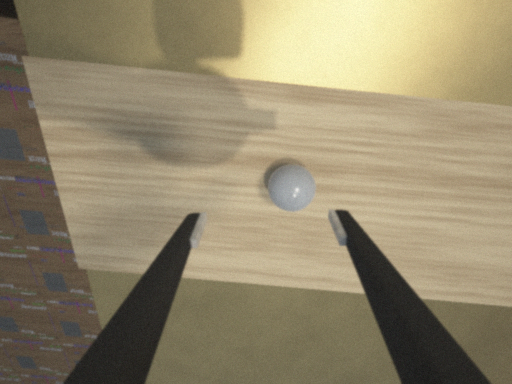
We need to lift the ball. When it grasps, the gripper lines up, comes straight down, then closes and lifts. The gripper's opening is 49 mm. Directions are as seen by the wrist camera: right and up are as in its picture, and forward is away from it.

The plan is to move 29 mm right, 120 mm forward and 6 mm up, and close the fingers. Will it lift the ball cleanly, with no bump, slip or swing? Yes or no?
No

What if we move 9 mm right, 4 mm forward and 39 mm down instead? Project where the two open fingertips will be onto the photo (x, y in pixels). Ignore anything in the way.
(229, 307) and (346, 306)

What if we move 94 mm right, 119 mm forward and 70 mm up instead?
(341, 121) and (400, 119)

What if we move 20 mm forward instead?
(214, 212) and (316, 209)

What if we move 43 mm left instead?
(102, 215) and (221, 212)

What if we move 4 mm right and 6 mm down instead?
(216, 230) and (337, 228)

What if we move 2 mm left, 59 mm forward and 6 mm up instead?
(221, 198) and (299, 196)
